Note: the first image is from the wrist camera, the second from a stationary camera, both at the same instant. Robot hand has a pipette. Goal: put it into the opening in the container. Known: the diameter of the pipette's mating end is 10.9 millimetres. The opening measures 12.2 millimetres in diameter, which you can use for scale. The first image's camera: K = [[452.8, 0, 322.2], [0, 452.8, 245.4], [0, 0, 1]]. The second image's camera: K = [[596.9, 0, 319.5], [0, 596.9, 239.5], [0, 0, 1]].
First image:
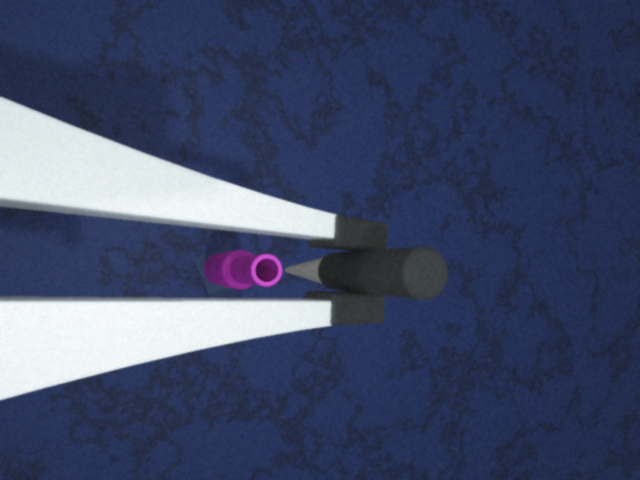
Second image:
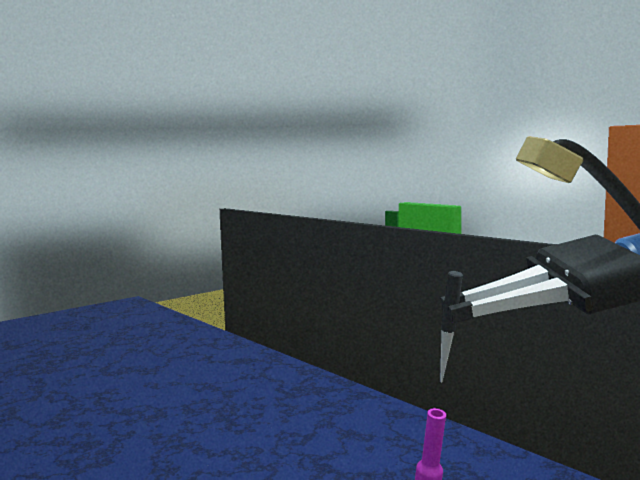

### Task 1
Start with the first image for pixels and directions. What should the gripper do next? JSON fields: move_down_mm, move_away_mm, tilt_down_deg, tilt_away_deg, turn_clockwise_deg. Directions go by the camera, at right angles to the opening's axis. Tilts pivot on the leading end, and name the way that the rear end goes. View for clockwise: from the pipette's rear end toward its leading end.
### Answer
{"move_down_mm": 0.3, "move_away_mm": 0.0, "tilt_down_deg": 0, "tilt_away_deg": 0, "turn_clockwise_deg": 0}
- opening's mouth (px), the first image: (267, 270)
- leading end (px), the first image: (287, 269)
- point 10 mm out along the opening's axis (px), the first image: (272, 270)
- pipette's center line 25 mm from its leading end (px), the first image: (307, 270)
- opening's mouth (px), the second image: (436, 413)
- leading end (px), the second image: (441, 381)
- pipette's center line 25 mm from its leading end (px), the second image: (444, 356)
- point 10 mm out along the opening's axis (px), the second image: (438, 403)
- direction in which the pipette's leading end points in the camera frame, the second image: [-0.06, 0.96, 0.28]
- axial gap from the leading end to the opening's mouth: 3.33 cm
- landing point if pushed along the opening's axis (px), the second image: (437, 413)
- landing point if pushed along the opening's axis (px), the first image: (267, 269)
